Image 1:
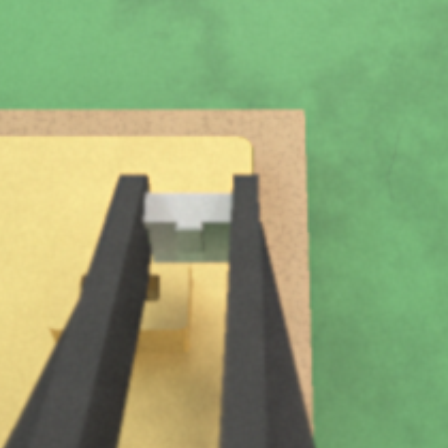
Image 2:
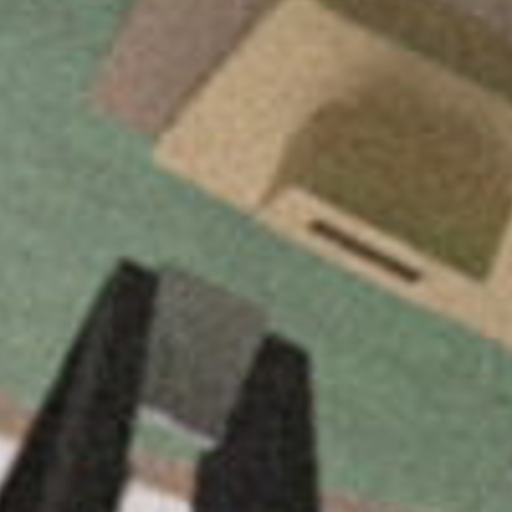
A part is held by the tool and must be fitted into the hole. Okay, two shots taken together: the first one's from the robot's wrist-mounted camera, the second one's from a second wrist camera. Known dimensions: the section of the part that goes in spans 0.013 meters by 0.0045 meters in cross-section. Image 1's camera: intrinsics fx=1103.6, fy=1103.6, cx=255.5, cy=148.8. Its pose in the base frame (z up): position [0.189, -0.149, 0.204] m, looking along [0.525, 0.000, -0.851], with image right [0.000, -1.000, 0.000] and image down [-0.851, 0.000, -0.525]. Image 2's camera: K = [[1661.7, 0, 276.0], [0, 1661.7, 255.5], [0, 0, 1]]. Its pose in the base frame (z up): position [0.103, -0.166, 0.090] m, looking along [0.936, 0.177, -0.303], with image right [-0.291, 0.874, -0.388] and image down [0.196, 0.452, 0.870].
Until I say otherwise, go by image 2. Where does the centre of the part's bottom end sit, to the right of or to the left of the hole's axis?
Left
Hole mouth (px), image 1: (119, 287)
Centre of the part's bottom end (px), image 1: (193, 251)
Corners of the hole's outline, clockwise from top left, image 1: (81, 274), (160, 274), (159, 302), (78, 302)
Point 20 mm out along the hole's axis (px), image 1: (106, 234)
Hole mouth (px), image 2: (365, 252)
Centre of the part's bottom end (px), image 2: (214, 289)
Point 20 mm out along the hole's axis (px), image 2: (294, 418)
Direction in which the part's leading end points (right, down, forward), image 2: [0.39, -0.87, 0.30]
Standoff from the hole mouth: 11.0 mm
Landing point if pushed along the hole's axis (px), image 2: (255, 199)
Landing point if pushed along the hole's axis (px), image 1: (196, 280)
